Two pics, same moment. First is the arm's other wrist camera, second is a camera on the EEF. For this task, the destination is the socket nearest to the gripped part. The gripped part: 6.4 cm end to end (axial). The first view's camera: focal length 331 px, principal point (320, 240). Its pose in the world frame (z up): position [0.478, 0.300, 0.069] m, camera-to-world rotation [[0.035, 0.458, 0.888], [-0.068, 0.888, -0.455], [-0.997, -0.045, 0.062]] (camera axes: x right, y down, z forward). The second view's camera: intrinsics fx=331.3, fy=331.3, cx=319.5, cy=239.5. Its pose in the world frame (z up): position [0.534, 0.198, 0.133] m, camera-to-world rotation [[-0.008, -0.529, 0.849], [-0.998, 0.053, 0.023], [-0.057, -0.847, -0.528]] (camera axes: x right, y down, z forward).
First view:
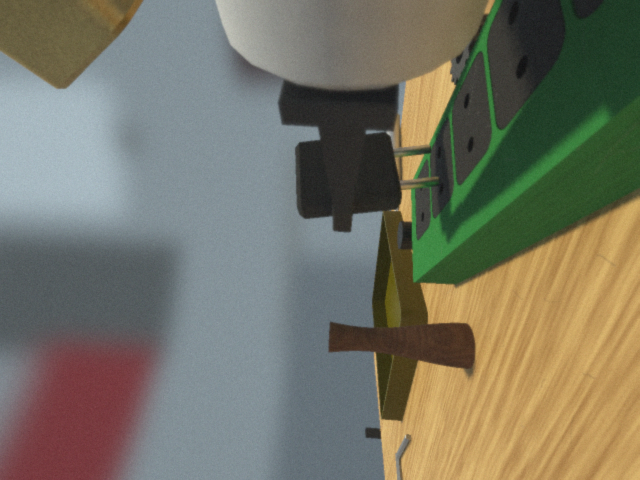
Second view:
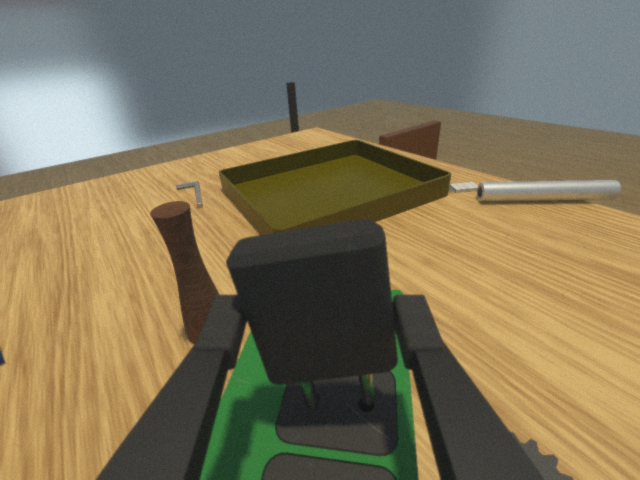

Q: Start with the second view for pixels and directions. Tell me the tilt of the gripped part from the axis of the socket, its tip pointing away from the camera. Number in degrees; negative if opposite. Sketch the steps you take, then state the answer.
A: If it were straight, the gripped part would be seen about 32° from end-on
It's seen about 37° from end-on
Its tail end leans 37 - 32 = 5° away from the camera, so its tip points toward the camera
So: -5

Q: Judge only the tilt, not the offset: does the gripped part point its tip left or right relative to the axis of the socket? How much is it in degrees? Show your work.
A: Tip at (341, 403)
50 mm back along its center line: (313, 281)
If it were straight, that would be at (336, 288)
The difference has a component of 23.4 px left
At about 3.81 px/mm, that's 23.4 / 3.81 = 6.1 mm
Its tail end leans asin(6.1 / 50) = 7° that way, so its tip points right
So: Right, 7°

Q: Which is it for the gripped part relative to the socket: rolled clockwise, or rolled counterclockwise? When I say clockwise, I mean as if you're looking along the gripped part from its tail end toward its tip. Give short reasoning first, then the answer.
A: Across its tip, its midline runs from (307, 406) to (375, 399)
Matched to the socket, that would run from (307, 402) to (375, 404)
So it's rolled about 9° counterclockwise
So: Counterclockwise

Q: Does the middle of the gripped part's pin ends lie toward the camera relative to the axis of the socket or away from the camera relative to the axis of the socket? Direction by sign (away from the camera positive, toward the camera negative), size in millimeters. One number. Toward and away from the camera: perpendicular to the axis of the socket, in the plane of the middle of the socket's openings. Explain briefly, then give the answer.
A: The second view: tip at (341, 403), socket at (338, 401)
The first view: tip at (434, 164), socket at (440, 170)
Let g be the gap along the axis, d the offset away from the second view's camera, and s the offset to the right in the second view
s ≈ 0.9 mm
In the second view it looks -0.5 mm out along the axis: 0.53 g + 0.85 d - 0.01 s = -0.5
In the first view it looks 2.8 mm out along the axis: 0.96 g + 0.21 d + 0.17 s = 2.8
Solving: g = 3.3 mm, d = -2.7 mm
So: -2.7

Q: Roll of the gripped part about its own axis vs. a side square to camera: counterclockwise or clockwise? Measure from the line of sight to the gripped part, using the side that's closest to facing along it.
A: Clockwise
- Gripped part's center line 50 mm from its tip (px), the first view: (326, 176)
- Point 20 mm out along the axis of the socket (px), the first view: (397, 168)
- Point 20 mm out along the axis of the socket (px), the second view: (336, 364)
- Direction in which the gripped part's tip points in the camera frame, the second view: [0.18, 0.87, 0.46]
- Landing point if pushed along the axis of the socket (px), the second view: (341, 408)
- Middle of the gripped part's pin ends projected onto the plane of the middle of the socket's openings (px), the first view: (441, 164)

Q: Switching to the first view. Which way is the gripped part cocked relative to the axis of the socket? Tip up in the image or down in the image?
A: Up

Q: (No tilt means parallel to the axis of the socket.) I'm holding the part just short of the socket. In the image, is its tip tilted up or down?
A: Up

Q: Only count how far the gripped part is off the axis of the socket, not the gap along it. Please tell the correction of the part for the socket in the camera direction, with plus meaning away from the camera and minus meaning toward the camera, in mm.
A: +1.5 mm

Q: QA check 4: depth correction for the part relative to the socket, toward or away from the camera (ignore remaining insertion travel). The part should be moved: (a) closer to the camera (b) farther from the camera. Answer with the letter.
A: b
